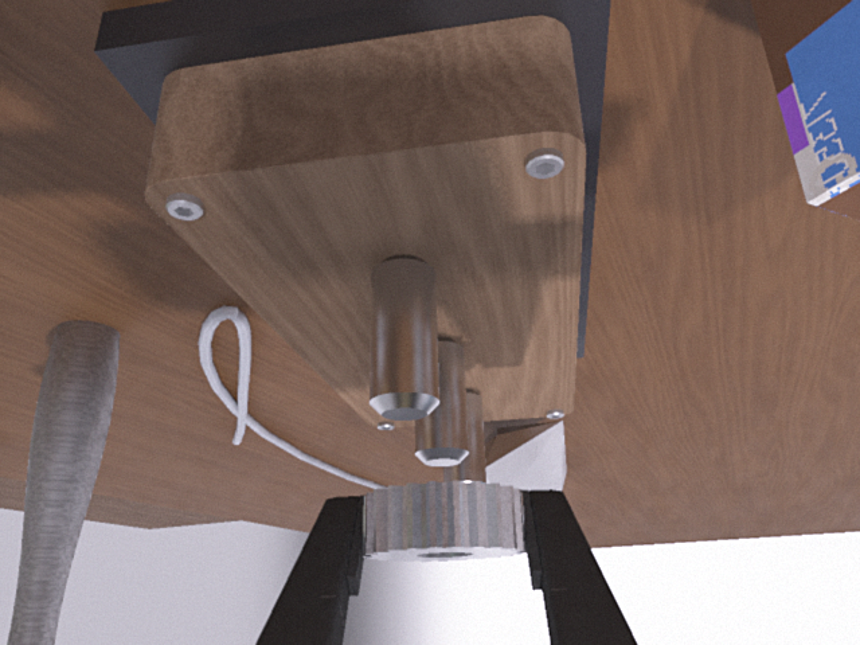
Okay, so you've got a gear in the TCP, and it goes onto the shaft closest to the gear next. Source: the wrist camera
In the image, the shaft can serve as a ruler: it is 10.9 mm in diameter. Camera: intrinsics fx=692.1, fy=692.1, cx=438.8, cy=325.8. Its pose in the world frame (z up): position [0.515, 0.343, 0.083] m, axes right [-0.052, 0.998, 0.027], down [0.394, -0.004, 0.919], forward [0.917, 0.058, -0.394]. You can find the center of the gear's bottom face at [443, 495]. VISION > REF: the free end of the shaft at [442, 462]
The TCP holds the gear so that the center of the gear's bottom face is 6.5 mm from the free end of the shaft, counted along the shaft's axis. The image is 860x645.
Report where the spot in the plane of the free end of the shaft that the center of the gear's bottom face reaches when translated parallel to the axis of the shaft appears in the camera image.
[442, 462]
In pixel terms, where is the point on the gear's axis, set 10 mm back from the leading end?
[444, 548]
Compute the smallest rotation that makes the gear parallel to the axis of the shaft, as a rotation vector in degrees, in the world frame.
[0, 0, 0]
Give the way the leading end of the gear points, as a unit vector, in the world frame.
[0.00, 0.00, -1.00]
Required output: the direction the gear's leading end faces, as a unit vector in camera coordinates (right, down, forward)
[-0.03, -0.92, 0.39]
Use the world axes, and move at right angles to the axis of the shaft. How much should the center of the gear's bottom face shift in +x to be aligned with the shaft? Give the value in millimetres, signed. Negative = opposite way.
0.0
